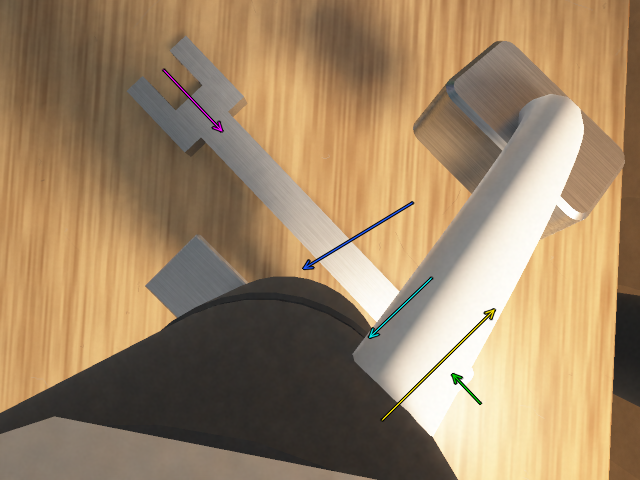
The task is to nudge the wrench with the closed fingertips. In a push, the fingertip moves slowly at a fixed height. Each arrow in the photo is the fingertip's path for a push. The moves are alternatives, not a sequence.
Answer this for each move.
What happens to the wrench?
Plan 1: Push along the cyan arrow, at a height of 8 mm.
It slides, and turns clockwise by about 15° (seen from above).
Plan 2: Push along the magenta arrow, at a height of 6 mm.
It slides along with almost no turn.
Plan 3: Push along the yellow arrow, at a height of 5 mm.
It slides, and turns counterclockwise by about 20° (seen from above).
